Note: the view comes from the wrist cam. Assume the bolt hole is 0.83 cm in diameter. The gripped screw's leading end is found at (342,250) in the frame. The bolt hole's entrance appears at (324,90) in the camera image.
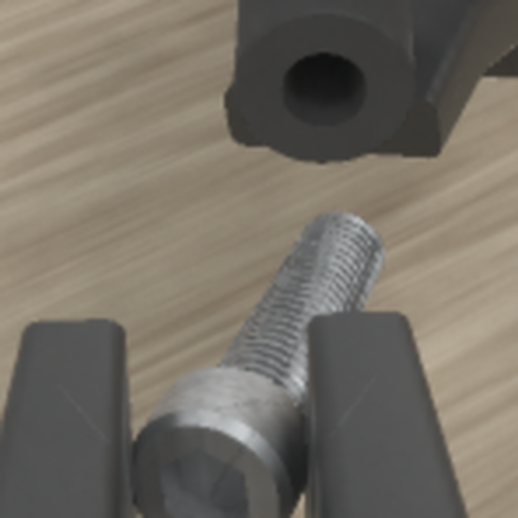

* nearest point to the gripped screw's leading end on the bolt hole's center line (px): (324,213)
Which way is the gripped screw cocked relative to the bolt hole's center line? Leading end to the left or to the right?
right
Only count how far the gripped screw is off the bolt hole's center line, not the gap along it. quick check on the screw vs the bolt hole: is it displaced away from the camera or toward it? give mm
away from the camera, 4 mm
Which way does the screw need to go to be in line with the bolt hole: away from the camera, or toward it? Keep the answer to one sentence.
It needs to go toward the camera.
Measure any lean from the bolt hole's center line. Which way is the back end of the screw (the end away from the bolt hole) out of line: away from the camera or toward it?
Toward it
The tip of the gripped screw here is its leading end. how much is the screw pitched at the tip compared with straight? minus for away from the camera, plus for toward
-11°
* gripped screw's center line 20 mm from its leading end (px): (281,358)
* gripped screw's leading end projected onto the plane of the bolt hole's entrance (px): (340,124)
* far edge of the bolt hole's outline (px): (324,126)
